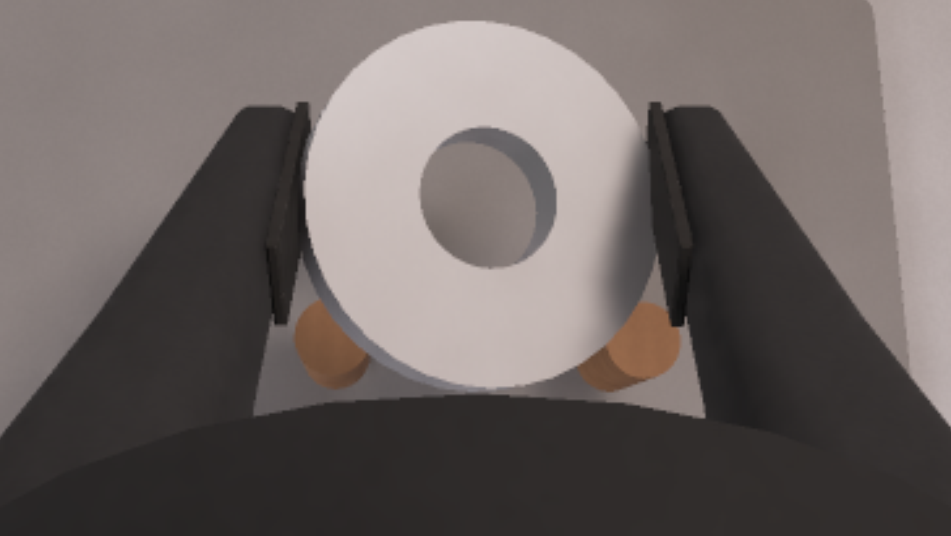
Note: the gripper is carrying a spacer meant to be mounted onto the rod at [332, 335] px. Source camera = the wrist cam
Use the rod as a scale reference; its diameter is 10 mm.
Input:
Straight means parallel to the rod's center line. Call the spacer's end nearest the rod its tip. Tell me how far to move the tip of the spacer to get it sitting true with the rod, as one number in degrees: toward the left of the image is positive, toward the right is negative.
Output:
-12°
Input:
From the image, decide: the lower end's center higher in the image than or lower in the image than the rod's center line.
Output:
higher
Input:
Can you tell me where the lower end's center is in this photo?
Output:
[471, 209]
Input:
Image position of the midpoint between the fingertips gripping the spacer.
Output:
[478, 139]
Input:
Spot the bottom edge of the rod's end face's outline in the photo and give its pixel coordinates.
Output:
[331, 375]
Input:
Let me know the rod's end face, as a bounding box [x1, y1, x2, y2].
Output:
[294, 297, 371, 374]
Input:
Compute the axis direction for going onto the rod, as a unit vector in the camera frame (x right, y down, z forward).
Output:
[-0.07, 0.31, 0.95]
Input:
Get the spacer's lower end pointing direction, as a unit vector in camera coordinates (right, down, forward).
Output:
[-0.27, 0.29, 0.92]
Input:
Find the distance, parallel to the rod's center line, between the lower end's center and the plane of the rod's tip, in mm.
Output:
Unclear when looking along the axis: about 30 to 48 mm. A look from the side would help.
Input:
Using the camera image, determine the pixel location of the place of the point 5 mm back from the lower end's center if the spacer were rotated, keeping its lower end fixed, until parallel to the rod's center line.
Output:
[475, 199]
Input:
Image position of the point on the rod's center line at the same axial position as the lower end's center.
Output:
[325, 298]
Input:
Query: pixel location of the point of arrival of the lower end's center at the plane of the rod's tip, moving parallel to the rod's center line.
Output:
[449, 263]
